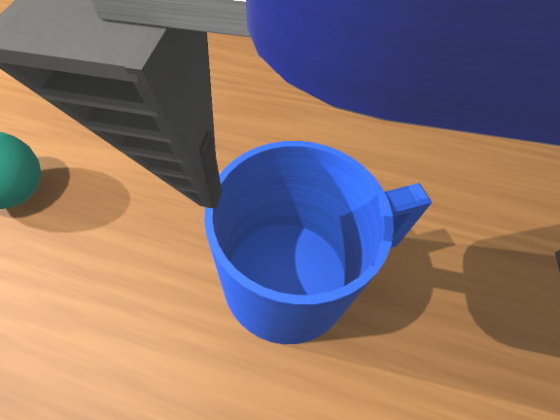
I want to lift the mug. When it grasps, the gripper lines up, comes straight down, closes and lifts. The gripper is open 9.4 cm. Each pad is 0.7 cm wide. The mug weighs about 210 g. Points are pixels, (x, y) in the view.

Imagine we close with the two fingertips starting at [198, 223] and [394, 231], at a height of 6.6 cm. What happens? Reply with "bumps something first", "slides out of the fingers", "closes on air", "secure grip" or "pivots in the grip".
secure grip
